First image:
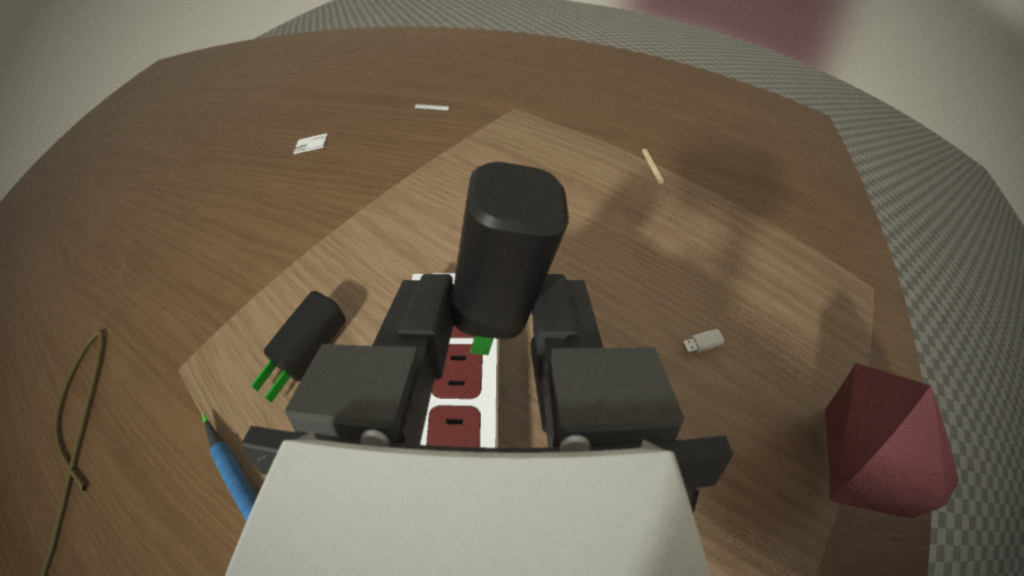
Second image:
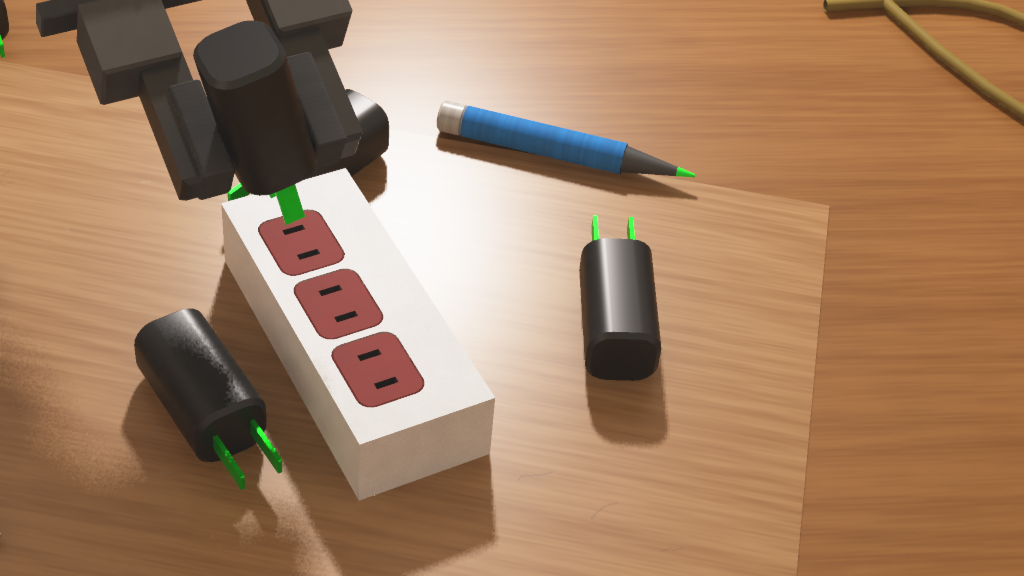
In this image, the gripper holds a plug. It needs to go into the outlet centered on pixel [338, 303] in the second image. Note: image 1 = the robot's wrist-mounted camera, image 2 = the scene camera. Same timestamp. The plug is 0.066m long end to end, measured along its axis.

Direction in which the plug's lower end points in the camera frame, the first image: [-0.20, 0.59, 0.78]
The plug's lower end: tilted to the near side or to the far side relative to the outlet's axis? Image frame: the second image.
Far side
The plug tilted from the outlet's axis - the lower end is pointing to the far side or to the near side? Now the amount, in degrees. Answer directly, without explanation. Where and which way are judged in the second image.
Far side, 5 degrees
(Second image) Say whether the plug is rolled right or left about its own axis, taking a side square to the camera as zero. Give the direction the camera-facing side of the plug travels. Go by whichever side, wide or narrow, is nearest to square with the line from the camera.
Right
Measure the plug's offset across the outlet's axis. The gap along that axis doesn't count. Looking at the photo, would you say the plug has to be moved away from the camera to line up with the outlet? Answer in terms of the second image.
No
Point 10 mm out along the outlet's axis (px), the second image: [338, 281]
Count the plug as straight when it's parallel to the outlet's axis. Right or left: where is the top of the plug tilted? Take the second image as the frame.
left
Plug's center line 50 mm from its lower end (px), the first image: [507, 238]
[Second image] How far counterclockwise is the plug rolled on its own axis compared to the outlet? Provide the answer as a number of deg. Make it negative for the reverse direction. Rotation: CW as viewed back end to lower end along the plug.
-1
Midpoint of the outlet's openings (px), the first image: [457, 370]
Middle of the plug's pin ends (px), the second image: [287, 206]
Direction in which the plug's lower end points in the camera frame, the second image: [0.11, 0.62, 0.77]
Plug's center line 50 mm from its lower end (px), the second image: [250, 91]
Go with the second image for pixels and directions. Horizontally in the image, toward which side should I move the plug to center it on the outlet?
The right.
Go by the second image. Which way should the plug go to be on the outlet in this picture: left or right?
right
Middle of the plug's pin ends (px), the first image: [480, 337]
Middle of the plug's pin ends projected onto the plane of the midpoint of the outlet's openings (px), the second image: [290, 300]
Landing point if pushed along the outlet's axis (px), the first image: [487, 385]
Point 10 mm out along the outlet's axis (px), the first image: [454, 360]
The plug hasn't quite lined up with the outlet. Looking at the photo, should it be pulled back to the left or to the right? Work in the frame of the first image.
It should be pulled back to the left.
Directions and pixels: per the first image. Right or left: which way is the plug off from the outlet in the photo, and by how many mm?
Right, 11.6 mm
